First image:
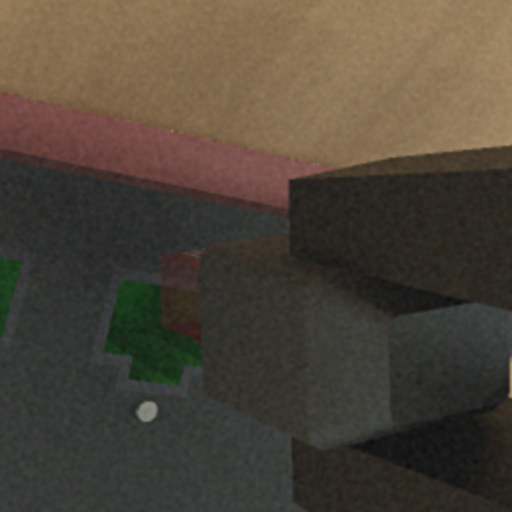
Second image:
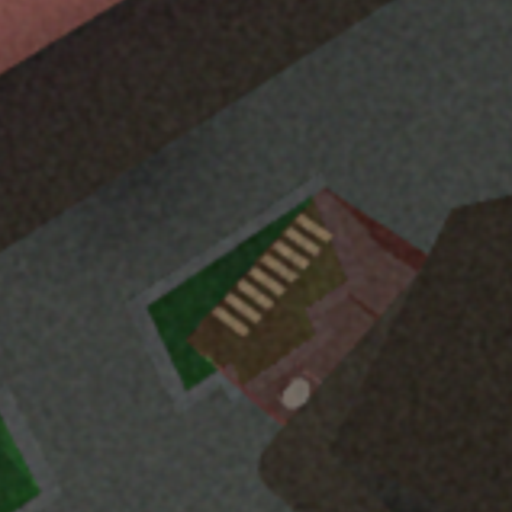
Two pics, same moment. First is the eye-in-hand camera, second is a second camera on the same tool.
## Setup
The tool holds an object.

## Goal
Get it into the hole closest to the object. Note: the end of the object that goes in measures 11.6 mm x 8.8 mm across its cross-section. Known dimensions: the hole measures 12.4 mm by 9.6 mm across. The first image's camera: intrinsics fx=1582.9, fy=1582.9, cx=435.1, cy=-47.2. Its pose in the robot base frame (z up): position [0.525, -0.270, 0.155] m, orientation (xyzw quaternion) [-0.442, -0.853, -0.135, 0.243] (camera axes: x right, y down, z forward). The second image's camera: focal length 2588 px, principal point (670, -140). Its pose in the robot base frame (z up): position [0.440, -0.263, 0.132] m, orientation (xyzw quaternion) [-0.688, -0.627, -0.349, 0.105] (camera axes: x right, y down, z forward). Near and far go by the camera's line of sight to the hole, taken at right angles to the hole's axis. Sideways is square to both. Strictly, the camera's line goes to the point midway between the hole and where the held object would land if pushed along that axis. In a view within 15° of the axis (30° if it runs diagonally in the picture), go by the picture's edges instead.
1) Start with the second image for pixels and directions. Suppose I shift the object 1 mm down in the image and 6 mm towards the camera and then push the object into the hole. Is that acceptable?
Not yet. That move goes the wrong way. Tilt the object's rear end 2° down in the image and 2° away from the camera, pivoting on its tip. Turn it 17° clockwise, as seen from its rear end. Shift the object 1 mm down in the image and 6 mm away from the camera. Then push it straight in.
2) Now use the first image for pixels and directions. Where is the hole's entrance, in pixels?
(168, 324)
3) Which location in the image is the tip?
(215, 281)
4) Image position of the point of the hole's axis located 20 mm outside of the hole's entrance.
(254, 371)
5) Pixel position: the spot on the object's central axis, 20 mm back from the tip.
(320, 316)
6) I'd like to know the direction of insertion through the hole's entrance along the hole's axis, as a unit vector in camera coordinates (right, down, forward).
[-0.53, -0.02, 0.85]
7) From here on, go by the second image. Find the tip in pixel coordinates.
(285, 292)
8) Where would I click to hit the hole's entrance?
(249, 292)
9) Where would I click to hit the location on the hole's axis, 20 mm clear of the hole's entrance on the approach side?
(423, 439)
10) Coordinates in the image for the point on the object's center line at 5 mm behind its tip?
(330, 324)
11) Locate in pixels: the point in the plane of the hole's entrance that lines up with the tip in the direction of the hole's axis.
(207, 227)
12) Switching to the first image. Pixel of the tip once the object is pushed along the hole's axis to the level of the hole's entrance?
(176, 263)
